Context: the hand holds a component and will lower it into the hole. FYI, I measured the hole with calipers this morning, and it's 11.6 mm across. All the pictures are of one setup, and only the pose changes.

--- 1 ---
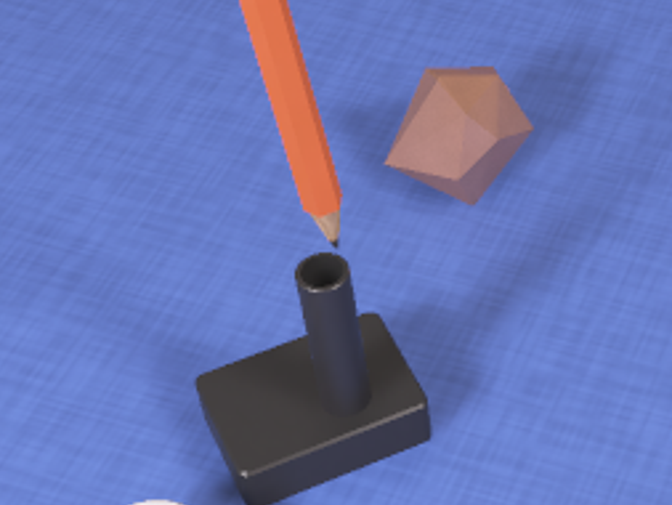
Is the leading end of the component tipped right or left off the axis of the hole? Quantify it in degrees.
Right, 4°

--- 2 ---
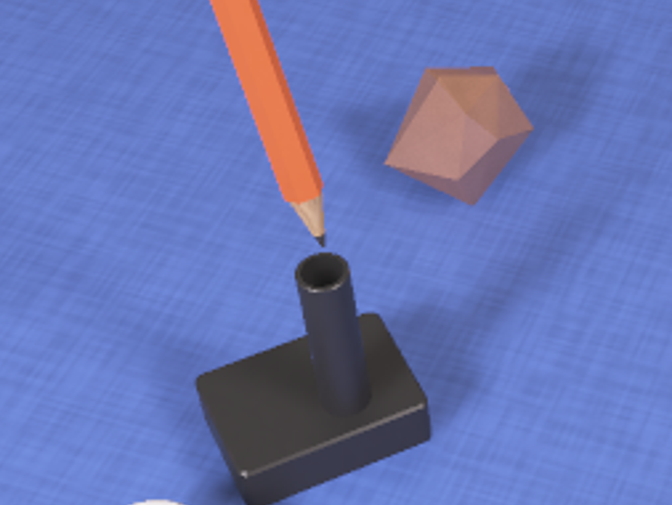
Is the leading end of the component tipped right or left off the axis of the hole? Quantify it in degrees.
Right, 8°

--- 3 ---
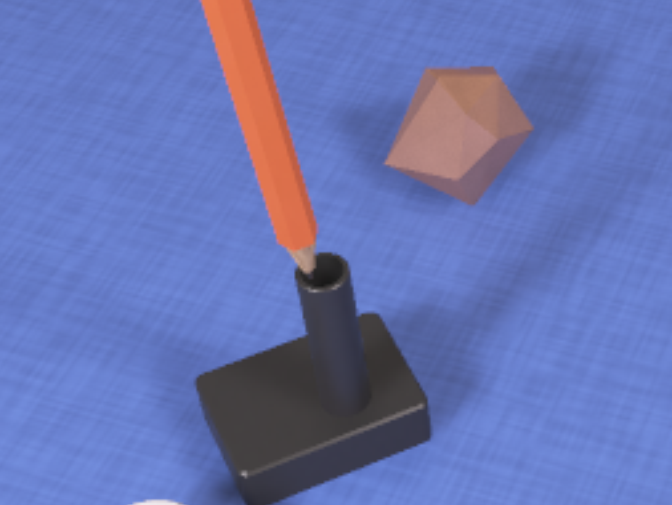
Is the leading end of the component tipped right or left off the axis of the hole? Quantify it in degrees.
Right, 4°

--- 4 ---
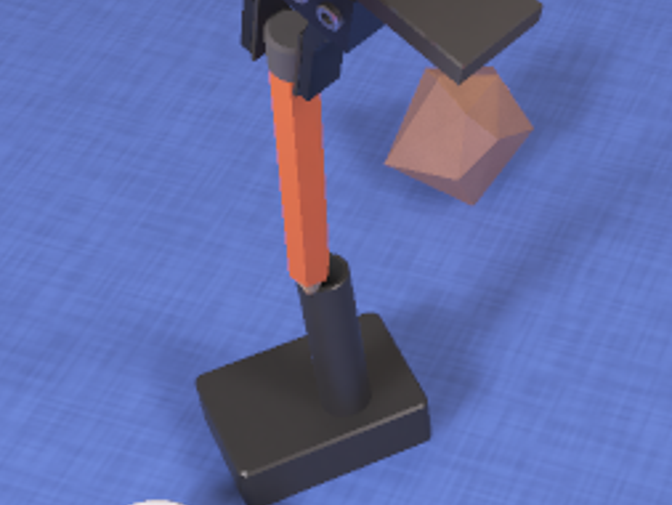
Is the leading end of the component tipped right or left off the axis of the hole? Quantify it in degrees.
Left, 3°

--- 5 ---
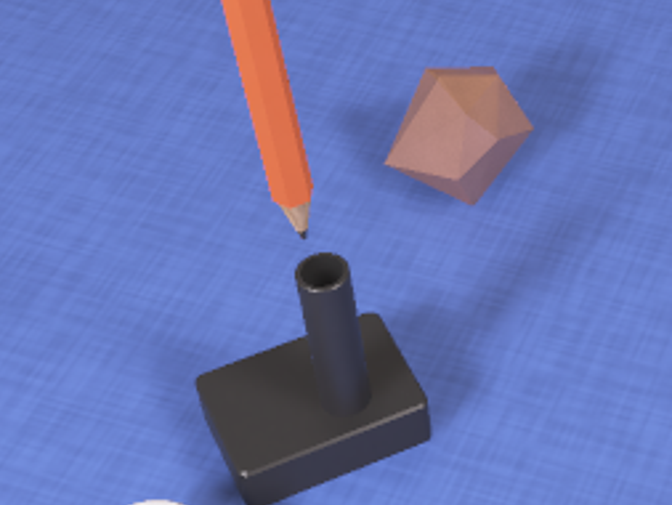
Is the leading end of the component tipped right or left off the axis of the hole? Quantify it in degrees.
Right, 2°

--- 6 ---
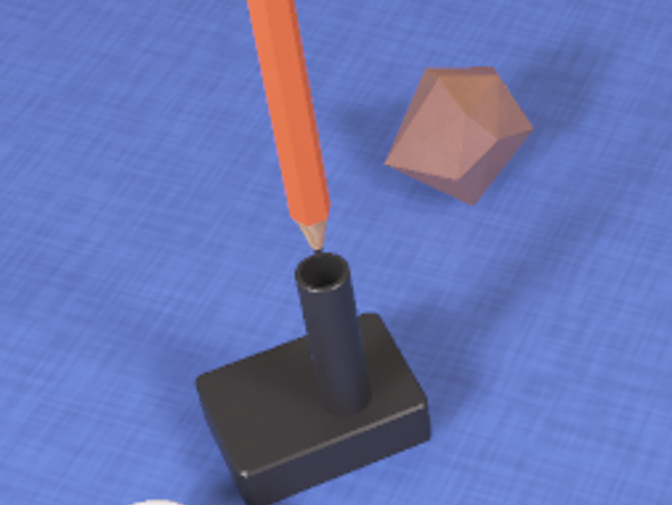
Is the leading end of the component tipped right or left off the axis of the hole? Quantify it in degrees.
0°
